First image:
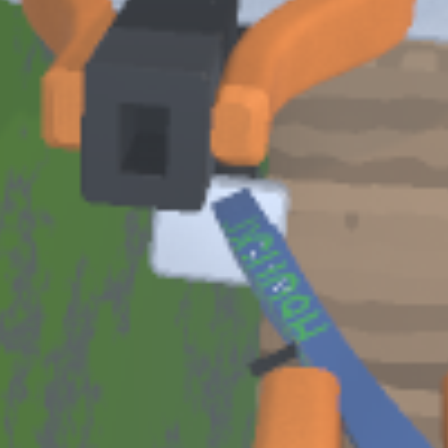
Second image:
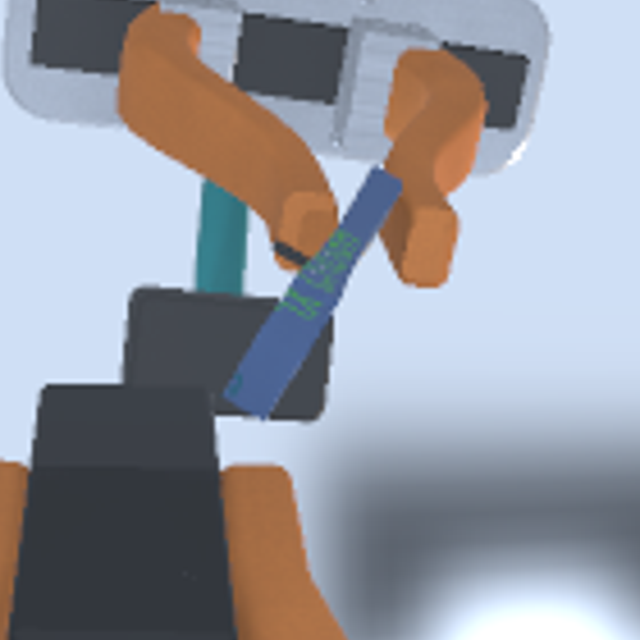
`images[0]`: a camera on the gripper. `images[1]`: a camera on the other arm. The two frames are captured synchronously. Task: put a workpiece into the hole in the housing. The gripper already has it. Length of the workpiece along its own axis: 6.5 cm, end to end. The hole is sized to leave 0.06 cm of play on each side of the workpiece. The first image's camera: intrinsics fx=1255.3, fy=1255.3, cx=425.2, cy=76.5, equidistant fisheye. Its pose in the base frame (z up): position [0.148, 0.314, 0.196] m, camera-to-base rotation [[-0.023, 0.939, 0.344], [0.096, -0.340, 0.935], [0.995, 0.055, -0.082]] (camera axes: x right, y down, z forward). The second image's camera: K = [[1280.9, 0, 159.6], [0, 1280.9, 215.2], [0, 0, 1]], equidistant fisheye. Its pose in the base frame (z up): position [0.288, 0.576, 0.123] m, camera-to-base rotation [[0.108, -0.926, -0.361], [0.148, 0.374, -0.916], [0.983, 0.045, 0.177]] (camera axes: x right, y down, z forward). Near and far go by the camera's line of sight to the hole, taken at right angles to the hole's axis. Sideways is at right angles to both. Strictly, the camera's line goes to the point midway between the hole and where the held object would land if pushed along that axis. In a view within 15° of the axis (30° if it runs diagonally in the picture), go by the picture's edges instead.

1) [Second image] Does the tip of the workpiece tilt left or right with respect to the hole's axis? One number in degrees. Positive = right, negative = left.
-20

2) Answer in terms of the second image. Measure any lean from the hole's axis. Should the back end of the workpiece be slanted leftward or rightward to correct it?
It should be slanted leftward.

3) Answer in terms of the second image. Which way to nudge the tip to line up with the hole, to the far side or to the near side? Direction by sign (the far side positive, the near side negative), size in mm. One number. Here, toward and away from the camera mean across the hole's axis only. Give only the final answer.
7

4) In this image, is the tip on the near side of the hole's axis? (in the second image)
yes

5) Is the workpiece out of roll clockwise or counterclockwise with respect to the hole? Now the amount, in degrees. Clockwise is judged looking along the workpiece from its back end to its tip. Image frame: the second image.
counterclockwise, 24°

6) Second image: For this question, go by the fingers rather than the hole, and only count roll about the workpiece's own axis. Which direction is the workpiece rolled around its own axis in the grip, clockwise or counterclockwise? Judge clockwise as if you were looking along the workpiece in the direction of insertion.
counterclockwise

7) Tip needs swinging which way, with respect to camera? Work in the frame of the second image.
Away from the camera.

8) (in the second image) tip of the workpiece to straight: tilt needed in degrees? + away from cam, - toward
+5°
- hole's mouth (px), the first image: (143, 140)
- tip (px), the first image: (239, 221)
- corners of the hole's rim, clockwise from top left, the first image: (119, 103), (168, 107), (166, 176), (118, 172)
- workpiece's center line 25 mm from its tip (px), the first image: (294, 308)
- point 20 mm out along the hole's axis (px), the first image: (115, 204)
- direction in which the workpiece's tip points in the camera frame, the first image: [-0.39, -0.31, 0.87]
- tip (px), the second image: (260, 379)
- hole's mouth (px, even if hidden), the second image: (124, 470)
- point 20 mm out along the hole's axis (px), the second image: (125, 379)
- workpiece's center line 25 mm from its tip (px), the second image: (314, 296)
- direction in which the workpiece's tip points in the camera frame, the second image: [-0.33, 0.29, -0.90]
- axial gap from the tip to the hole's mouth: 5 mm
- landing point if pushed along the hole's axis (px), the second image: (265, 403)
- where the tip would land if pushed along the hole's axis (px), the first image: (243, 204)
